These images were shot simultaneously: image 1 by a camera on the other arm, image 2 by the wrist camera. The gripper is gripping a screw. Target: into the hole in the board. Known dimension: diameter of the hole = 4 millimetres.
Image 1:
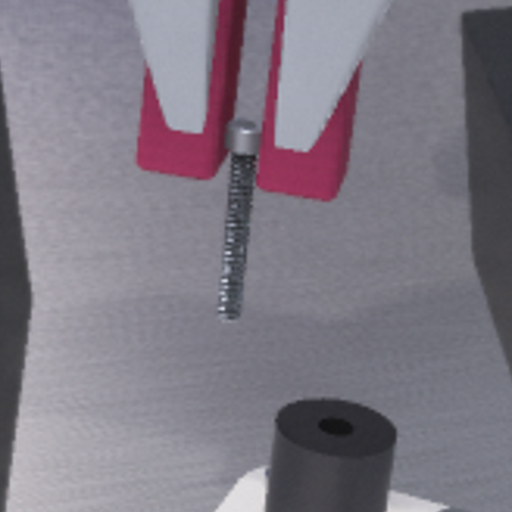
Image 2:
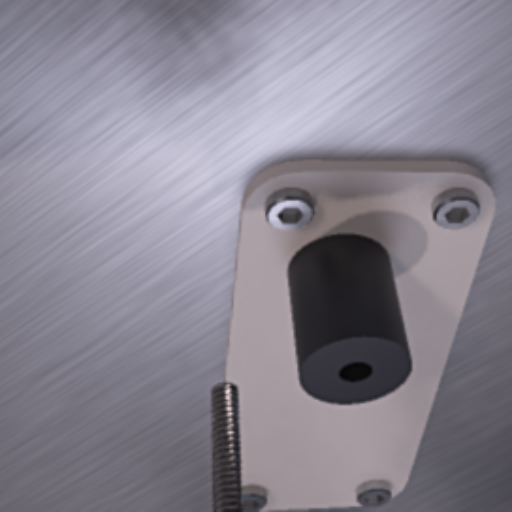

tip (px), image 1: [228, 316]
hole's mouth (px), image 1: [336, 426]
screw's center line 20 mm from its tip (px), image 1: [244, 152]
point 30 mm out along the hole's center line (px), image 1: [371, 169]
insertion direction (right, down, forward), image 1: [-0.11, 0.96, 0.26]
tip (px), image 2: [224, 389]
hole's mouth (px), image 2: [355, 372]
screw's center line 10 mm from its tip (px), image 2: [226, 479]
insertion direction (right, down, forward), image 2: [-0.10, -0.62, 0.78]
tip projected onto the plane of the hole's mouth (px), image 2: [222, 339]
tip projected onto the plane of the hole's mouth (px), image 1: [222, 366]
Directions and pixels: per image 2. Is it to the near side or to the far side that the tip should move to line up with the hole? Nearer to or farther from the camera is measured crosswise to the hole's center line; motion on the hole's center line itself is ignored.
far side
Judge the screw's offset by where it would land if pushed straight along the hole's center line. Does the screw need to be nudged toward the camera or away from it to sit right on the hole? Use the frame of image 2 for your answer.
Away from it
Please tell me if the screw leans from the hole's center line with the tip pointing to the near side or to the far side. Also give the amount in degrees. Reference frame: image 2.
0°
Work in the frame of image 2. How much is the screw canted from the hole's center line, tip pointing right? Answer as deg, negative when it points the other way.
1
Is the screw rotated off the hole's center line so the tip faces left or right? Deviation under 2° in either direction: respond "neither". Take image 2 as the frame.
neither
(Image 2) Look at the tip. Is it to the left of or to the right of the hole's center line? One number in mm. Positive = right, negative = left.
-14.5
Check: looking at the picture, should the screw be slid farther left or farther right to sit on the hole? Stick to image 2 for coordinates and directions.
Farther right
